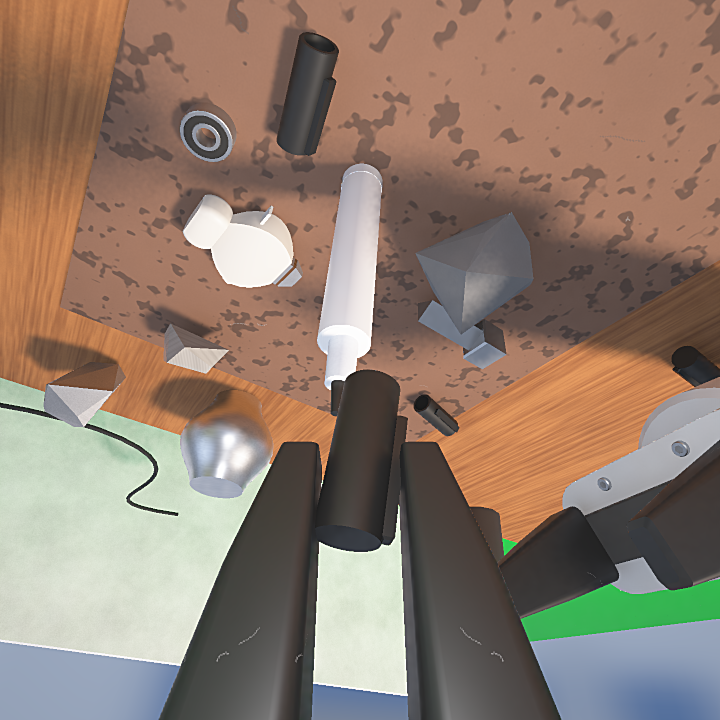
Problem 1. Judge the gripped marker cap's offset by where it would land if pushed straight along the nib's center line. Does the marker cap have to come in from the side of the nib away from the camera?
No

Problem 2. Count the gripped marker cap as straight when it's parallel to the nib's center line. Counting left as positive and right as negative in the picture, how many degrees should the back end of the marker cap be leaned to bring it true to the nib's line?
-5°

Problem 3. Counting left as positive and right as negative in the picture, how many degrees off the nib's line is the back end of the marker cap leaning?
5°

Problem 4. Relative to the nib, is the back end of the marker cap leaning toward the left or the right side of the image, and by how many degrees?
Toward the left side, 5 degrees

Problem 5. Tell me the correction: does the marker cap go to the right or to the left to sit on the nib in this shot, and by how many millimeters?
To the left, 8.7 millimeters

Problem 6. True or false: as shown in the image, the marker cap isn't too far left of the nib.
True

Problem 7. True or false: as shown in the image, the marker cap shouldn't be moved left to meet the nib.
False
